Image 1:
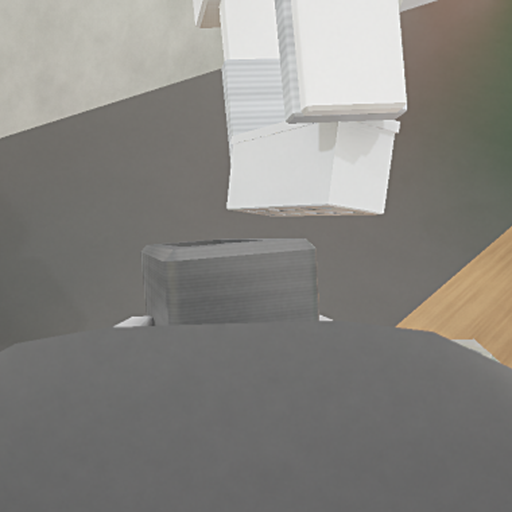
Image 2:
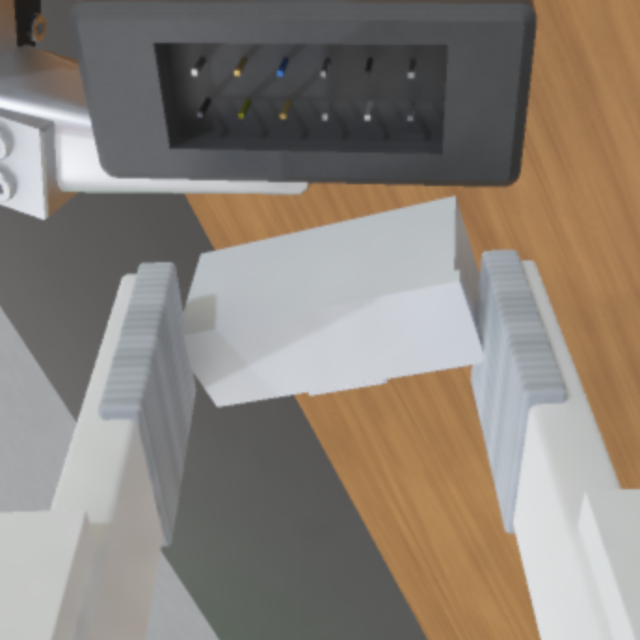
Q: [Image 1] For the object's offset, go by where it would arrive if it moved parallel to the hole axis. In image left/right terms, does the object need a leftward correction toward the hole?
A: Yes

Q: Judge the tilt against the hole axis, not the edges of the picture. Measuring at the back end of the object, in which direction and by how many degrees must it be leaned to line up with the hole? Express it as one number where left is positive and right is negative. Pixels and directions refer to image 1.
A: +10°

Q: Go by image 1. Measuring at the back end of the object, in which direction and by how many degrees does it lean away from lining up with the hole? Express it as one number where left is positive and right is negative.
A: -10°

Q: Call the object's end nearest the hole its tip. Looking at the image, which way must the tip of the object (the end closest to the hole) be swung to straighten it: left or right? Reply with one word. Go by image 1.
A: right

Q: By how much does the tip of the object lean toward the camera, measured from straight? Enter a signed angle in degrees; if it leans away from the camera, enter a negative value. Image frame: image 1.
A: 3°

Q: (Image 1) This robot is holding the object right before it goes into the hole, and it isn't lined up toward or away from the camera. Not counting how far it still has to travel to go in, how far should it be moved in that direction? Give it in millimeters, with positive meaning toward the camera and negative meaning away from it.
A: +10.9 mm

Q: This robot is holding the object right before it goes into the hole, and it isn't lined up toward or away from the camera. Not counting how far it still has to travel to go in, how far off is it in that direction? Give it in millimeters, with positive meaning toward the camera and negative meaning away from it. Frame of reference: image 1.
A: -10.9 mm

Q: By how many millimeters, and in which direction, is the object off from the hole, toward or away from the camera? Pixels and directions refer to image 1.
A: 10.9 mm away from the camera
